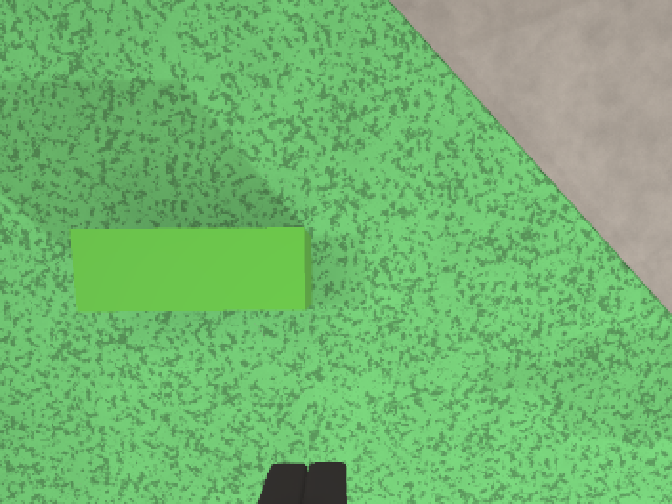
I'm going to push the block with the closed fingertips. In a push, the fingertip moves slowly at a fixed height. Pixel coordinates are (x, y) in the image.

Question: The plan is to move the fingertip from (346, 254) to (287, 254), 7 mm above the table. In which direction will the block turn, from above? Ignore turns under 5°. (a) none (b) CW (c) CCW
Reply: a
